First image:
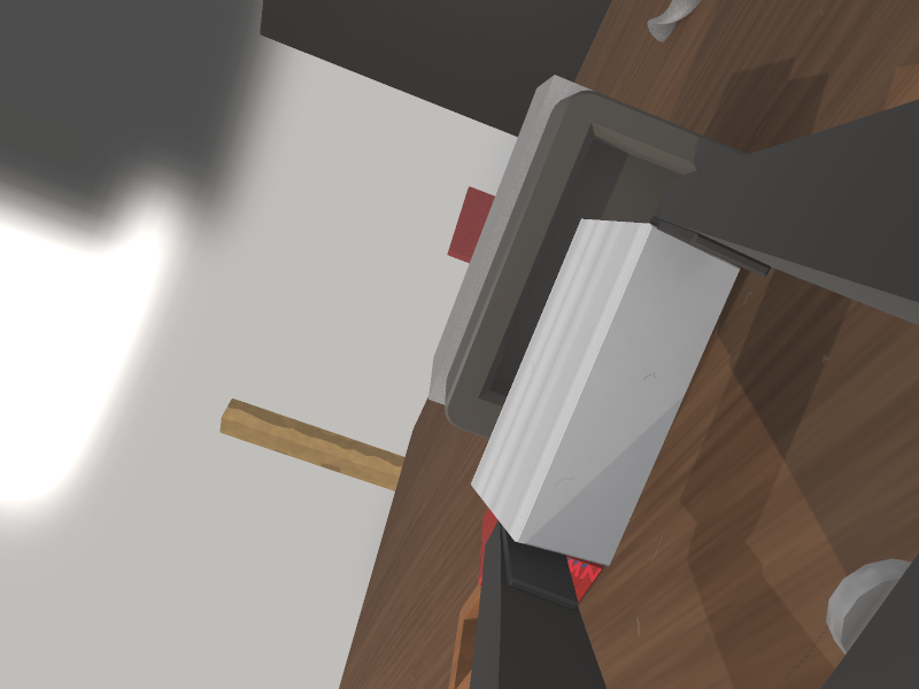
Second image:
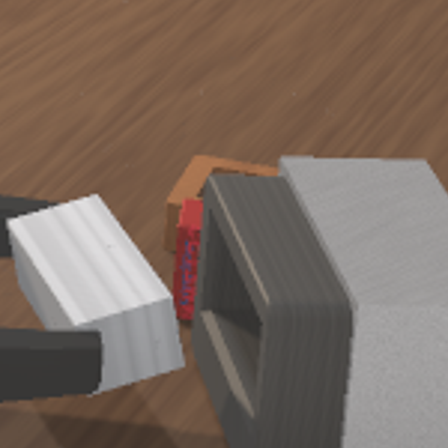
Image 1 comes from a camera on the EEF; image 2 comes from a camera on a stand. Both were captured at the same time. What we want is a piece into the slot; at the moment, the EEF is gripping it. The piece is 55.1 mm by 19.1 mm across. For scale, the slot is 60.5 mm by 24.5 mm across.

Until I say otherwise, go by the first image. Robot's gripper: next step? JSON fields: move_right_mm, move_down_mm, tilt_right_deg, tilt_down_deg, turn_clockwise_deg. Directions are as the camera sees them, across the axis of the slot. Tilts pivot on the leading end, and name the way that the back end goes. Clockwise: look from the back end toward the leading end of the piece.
{"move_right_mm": 8.2, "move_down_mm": -11.7, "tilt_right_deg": -17, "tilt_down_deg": 4, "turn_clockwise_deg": -3}
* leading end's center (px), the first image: [565, 369]
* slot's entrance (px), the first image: [591, 290]
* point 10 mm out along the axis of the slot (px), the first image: [600, 300]
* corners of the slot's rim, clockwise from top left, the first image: [596, 135], [703, 178], [587, 428], [489, 393]
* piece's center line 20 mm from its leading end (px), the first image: [617, 397]
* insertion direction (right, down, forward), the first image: [0.00, -0.28, 0.96]
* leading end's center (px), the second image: [140, 277]
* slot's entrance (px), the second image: [229, 317]
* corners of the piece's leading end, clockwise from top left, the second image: [97, 193], [173, 296], [185, 366], [109, 260]
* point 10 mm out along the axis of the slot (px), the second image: [187, 316]
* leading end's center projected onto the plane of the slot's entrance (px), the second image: [220, 278]
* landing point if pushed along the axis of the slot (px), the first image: [552, 341]
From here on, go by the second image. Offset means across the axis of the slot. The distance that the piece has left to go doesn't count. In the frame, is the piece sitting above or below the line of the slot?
Above
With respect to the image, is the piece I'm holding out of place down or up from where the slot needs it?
up
